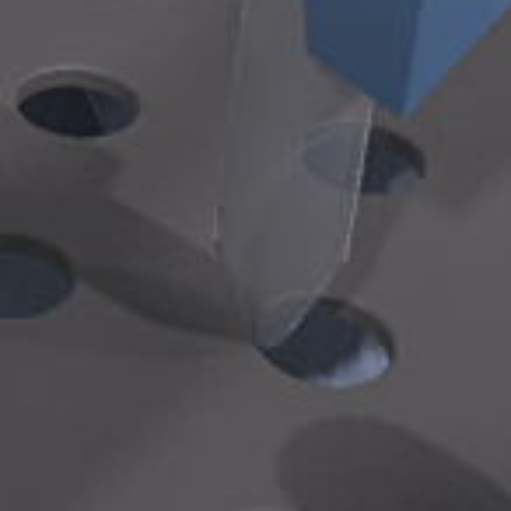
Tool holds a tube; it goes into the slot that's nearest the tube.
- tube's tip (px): (267, 336)
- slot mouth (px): (324, 336)
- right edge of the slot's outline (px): (393, 349)
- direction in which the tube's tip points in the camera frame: [-0.09, 0.87, 0.49]
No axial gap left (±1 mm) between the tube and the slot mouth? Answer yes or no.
yes
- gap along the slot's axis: 0 mm
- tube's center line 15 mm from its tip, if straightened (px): (288, 202)
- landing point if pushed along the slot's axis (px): (266, 338)
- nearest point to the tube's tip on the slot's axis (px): (324, 335)
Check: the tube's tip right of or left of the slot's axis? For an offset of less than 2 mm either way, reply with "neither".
left
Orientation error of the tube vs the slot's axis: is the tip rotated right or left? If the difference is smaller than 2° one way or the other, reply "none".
none
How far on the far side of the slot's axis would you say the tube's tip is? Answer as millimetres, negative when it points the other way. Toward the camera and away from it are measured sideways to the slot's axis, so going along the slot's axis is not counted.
-2
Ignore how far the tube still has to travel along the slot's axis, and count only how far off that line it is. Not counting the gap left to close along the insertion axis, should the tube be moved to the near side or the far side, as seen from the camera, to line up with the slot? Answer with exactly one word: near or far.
far
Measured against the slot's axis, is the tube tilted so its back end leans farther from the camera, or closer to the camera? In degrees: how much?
0°
